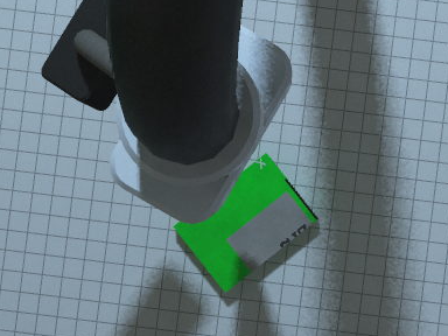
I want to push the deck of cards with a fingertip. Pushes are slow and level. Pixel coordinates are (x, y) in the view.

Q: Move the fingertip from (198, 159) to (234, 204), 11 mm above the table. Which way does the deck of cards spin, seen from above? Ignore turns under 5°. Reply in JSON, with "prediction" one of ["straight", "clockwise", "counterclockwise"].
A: {"prediction": "straight"}
